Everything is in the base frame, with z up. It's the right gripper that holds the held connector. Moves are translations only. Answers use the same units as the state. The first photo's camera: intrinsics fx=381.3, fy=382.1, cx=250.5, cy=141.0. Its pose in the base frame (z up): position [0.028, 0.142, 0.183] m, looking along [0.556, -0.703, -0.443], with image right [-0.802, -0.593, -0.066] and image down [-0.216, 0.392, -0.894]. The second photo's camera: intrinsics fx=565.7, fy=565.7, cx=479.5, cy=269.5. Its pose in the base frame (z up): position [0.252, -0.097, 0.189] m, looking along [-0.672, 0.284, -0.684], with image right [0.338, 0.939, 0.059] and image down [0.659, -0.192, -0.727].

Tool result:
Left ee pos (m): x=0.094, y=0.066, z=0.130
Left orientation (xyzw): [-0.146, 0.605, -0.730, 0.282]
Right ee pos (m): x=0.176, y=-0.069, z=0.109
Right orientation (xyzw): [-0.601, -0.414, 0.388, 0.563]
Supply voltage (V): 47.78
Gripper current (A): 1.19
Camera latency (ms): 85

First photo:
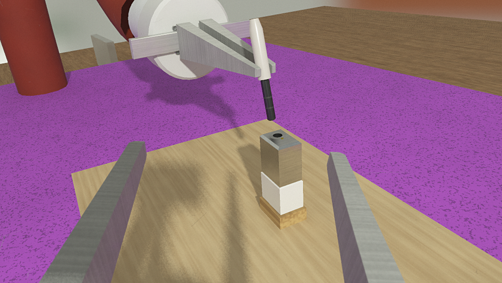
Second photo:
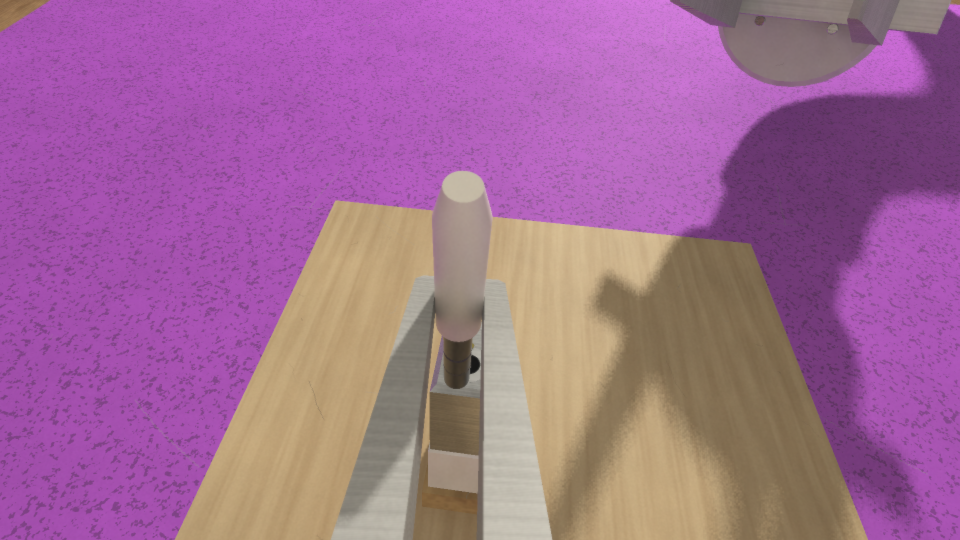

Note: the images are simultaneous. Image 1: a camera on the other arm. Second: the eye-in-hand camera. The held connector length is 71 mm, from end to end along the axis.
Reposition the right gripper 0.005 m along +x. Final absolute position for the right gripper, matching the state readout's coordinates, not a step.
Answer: x=0.181, y=-0.069, z=0.109

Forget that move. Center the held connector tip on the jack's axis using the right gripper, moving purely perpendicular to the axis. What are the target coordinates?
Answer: x=0.167, y=-0.063, z=0.109
